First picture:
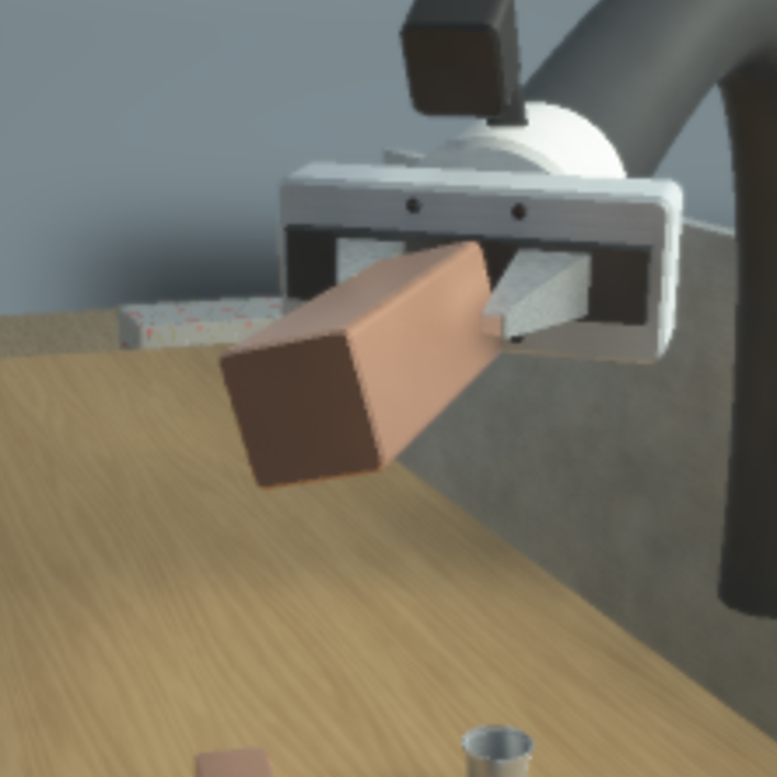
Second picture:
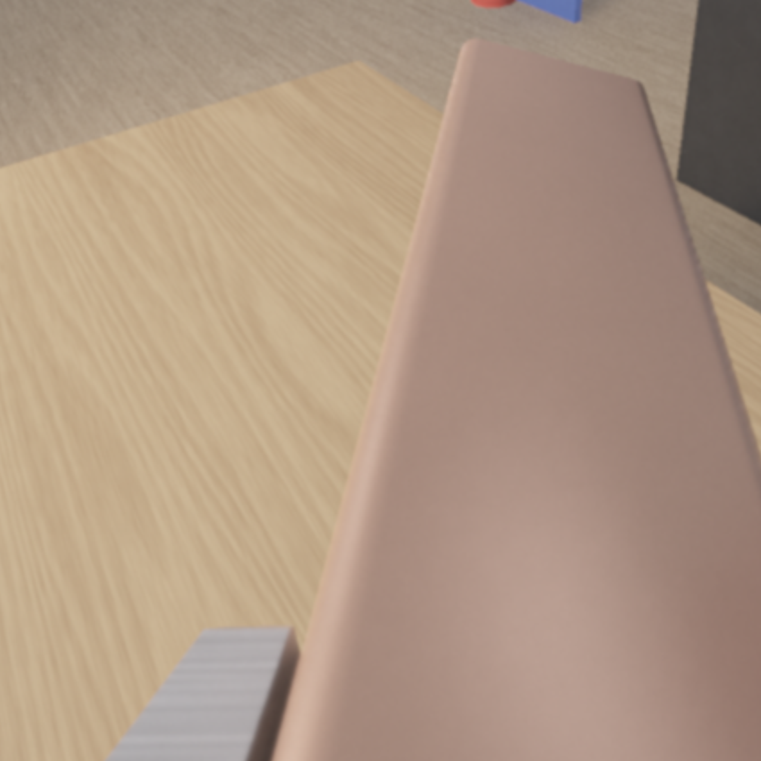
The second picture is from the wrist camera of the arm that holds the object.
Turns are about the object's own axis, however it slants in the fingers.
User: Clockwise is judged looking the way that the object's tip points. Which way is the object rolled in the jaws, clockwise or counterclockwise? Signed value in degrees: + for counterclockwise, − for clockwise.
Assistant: -15

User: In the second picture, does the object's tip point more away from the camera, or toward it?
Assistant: away

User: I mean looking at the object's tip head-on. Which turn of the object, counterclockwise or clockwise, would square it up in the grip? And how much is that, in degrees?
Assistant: clockwise, 15°

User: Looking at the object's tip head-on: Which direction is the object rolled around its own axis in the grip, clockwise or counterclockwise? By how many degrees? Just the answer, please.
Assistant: counterclockwise, 15°

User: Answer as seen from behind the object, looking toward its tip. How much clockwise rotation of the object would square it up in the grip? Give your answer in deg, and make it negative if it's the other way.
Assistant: -15
